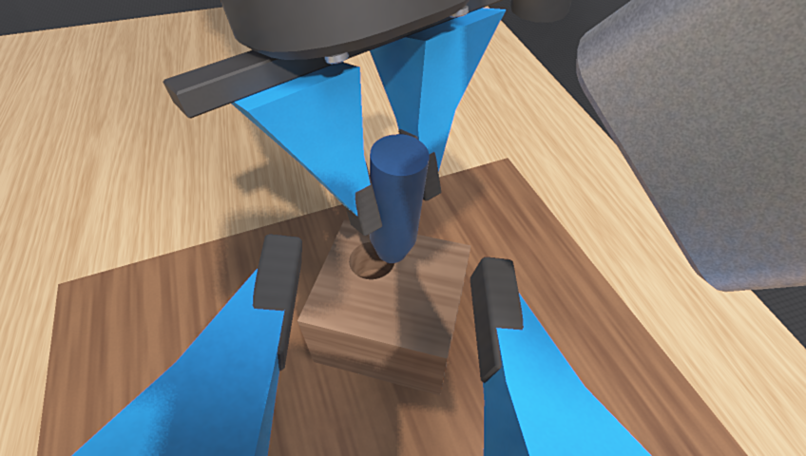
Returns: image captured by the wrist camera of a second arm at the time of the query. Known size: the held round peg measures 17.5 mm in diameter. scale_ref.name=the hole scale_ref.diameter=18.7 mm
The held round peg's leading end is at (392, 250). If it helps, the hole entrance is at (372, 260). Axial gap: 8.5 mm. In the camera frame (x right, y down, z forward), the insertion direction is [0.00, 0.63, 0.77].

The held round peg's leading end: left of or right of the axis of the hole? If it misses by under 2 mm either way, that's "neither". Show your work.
Tip at (392, 250), hole at (372, 260)
Gap along the axis ≈ 8.5 mm
Pushed straight in, it lands at (392, 263)
Its miss has a component of 20.0 px right
Scale that way ≈ 2.49 px/mm
Offset = 20.0 / 2.49 = 8.0 mm
=> Right
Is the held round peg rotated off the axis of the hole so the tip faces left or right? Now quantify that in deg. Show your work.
Tip at (392, 250)
50 mm back along its center line: (399, 156)
If it were straight, that would be at (388, 151)
The difference has a component of 10.7 px right
At about 3.36 px/mm, that's 10.7 / 3.36 = 3.2 mm
Its tail end leans asin(3.2 / 50) = 4° that way, so its tip points left
=> Left, 4°
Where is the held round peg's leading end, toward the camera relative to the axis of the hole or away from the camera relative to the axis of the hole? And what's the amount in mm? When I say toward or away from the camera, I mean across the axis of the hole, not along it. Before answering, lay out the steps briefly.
Tip at (392, 250), hole at (372, 260)
Gap along the axis ≈ 8.5 mm
Pushed straight in, it lands at (392, 263)
Its miss has a component of 4.9 px toward the camera
Scale that way ≈ 2.04 px/mm
Offset = 4.9 / 2.04 = 2.4 mm
=> Toward, 2.4 mm
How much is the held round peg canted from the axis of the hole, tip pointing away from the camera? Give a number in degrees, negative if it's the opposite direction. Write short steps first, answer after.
If it were straight, the held round peg would be seen about 36° from end-on
It's seen about 34° from end-on
Its tail end leans 36 - 34 = 2° toward the camera, so its tip points away from the camera
=> 2
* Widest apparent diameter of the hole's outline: 46 px
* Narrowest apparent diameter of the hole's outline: 38 px
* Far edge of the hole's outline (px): (371, 241)
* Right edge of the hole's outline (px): (395, 258)
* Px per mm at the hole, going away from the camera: 2.0
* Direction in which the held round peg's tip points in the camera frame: [-0.06, 0.60, 0.80]
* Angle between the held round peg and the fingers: 21°
